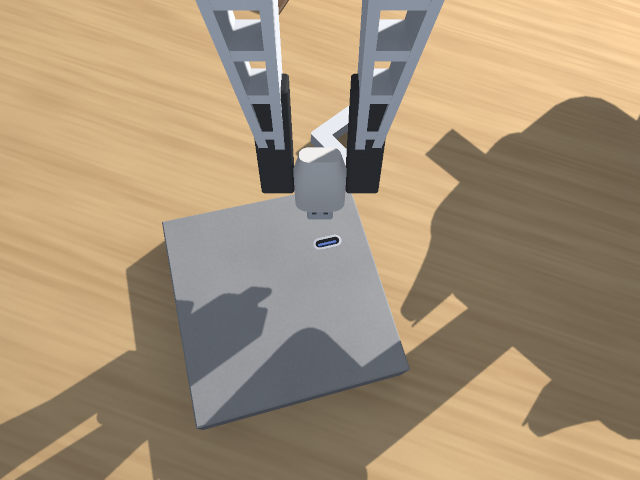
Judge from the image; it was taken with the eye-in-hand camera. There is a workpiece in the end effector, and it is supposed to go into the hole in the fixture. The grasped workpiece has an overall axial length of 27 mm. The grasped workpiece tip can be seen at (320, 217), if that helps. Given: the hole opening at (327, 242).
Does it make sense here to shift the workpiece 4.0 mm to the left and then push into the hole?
Not yet. That move goes the wrong way. Swing the workpiece's upper end 6° to the right and 13° toward the viewer, pivoting on its bottom. Turn it 16° anticlockwise, as seen from its upper end. Move the workpiece 4.0 mm to the right. Then guide it straight in.
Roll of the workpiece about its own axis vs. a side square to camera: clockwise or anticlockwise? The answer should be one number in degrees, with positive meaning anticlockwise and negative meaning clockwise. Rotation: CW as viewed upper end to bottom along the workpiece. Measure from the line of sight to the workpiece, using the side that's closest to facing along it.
0
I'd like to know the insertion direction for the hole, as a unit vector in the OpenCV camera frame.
[-0.07, 0.39, 0.92]
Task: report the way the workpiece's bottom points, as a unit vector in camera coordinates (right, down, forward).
[0.00, 0.59, 0.81]
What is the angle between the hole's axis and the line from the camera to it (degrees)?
23°
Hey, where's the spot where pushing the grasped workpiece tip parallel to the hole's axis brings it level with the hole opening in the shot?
(316, 239)
